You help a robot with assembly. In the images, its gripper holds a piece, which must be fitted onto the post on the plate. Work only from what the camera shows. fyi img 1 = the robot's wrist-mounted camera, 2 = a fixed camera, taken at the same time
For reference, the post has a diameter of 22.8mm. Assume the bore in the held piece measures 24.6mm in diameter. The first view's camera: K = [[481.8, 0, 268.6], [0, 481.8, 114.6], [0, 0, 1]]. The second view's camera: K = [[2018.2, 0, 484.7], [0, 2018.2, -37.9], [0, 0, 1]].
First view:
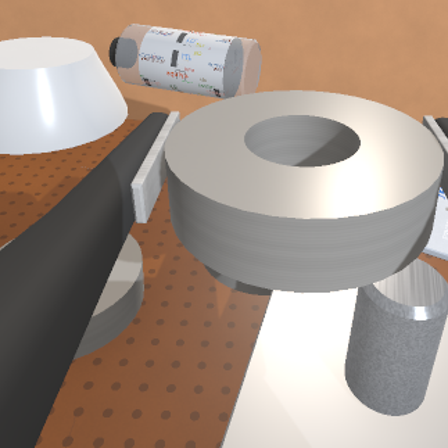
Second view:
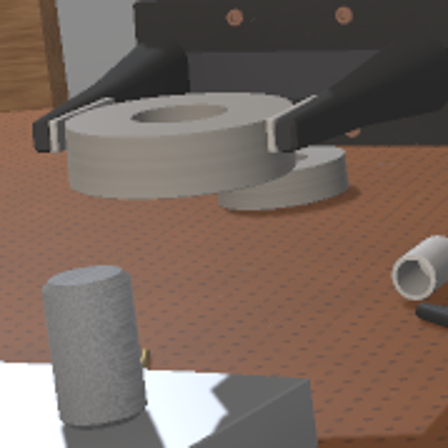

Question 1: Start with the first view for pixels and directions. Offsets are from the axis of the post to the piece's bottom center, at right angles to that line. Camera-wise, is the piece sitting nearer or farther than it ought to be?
nearer
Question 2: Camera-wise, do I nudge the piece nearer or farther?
farther
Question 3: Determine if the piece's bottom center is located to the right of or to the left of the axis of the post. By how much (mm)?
27.6 mm left
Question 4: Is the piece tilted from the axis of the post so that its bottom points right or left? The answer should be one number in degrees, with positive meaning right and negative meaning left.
3.0
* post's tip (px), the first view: [406, 278]
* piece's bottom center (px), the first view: [299, 200]
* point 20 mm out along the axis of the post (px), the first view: [421, 212]
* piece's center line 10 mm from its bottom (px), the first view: [301, 161]
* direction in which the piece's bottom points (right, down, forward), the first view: [-0.01, 0.92, 0.40]
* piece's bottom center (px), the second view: [184, 173]
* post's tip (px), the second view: [85, 275]
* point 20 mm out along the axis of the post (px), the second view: [74, 199]
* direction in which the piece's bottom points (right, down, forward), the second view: [0.06, 0.99, 0.11]
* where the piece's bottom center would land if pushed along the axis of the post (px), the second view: [196, 266]
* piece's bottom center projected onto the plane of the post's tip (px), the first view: [291, 283]
